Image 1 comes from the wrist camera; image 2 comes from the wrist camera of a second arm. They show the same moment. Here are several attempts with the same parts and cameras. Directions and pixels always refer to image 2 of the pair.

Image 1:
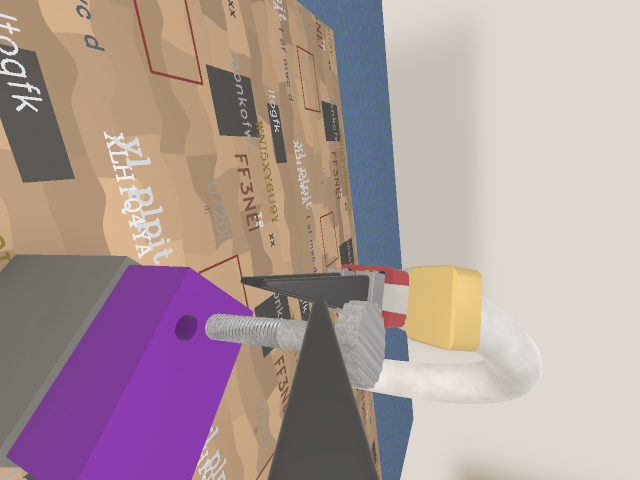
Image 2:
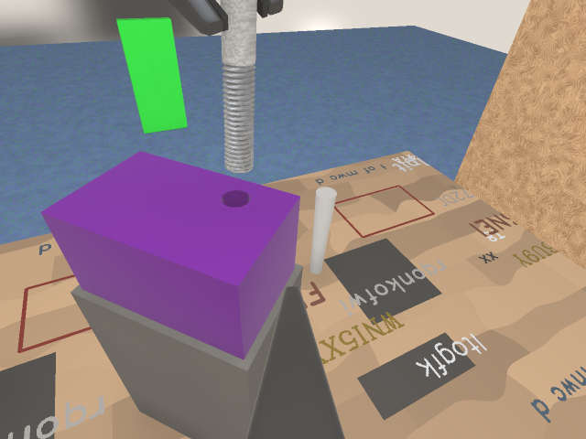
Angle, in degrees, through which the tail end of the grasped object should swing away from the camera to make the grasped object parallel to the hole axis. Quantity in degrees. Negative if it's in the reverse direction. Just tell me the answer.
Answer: -3

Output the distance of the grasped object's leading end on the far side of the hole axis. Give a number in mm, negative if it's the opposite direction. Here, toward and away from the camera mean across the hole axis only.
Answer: -1.1
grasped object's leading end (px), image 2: (239, 166)

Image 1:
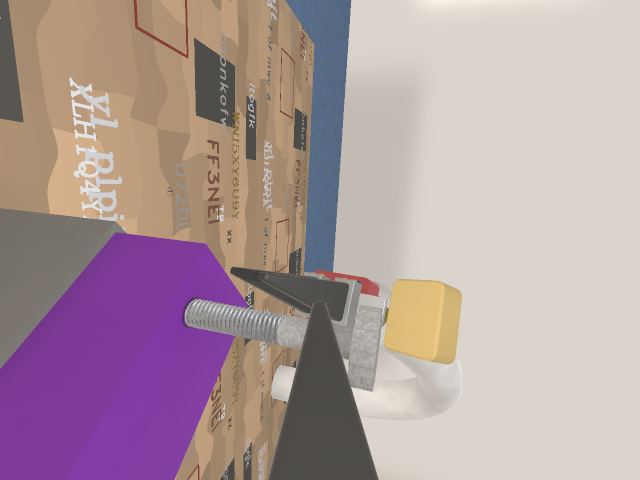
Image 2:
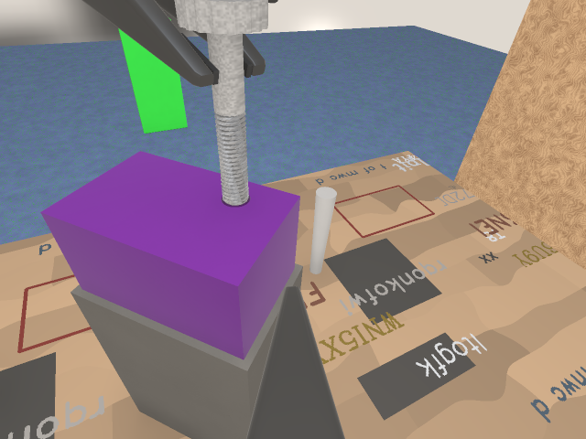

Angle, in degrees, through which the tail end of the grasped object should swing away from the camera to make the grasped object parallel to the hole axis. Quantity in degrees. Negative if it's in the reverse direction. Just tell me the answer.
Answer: 0

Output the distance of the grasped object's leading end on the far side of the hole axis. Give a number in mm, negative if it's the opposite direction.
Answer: 0.0
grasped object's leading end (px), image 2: (235, 198)

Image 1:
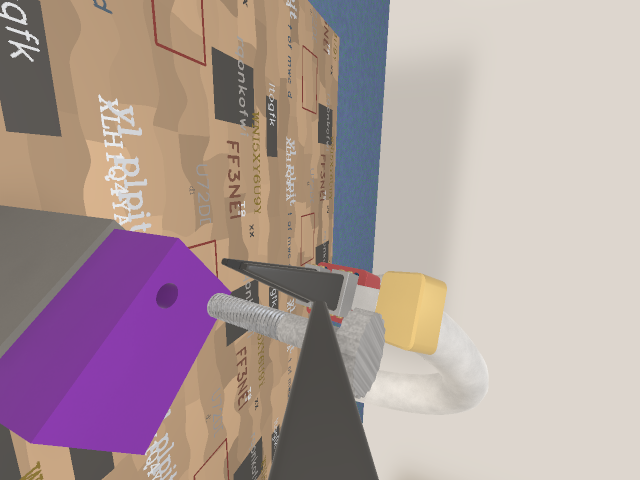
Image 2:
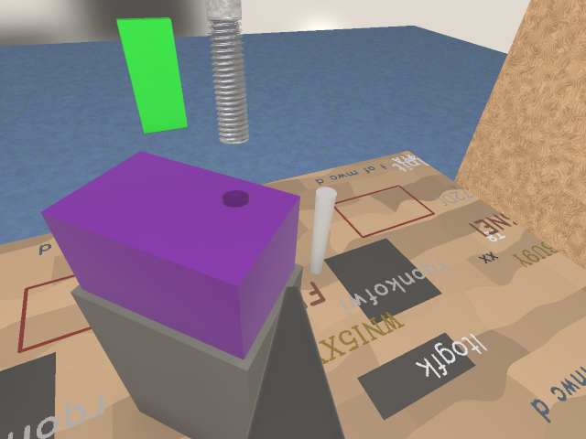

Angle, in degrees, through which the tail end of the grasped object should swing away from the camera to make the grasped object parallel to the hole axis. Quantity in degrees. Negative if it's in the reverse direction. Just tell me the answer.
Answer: -8

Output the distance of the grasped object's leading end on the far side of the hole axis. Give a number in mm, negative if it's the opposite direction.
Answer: -1.4
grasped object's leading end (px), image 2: (234, 139)

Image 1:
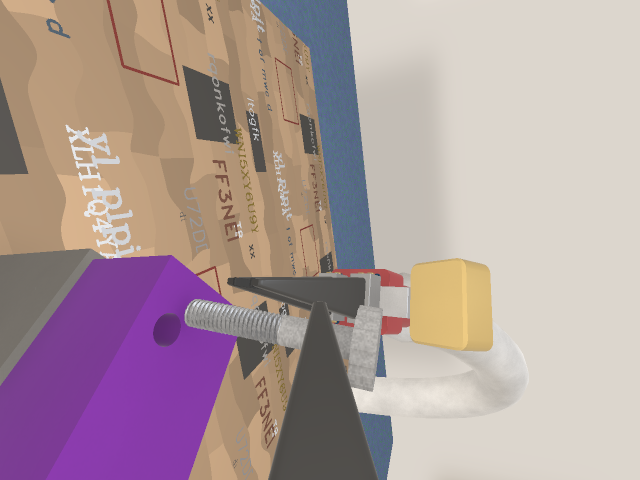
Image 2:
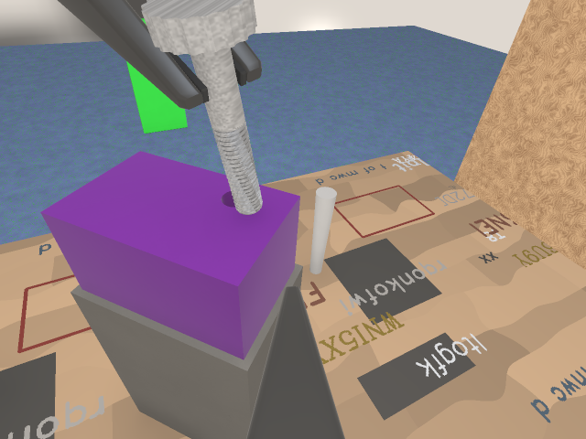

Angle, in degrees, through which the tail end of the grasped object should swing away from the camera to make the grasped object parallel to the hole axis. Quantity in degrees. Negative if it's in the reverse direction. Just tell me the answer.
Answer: 8

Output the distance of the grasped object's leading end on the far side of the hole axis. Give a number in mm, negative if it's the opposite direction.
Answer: -8.1
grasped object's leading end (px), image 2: (249, 205)

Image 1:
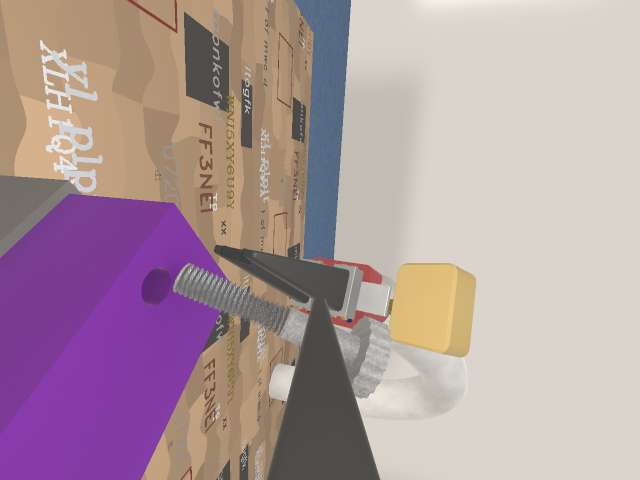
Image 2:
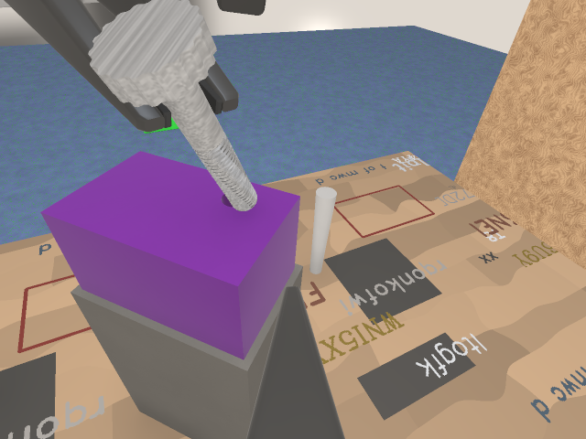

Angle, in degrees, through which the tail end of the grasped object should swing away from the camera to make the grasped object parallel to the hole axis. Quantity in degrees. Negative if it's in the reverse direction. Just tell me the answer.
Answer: 22

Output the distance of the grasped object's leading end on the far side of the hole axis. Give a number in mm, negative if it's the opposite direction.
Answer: -5.6
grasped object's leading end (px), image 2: (244, 200)

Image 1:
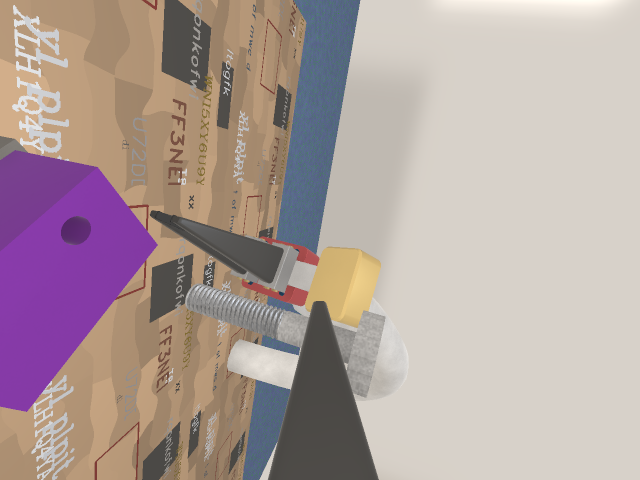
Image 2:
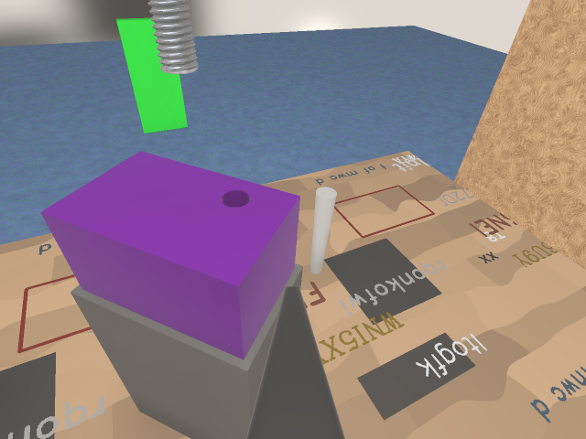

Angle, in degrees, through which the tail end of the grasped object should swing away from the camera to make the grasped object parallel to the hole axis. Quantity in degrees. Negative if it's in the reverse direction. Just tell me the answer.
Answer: -2

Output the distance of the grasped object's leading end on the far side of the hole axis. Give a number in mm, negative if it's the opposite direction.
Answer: -6.2
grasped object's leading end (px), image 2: (179, 69)
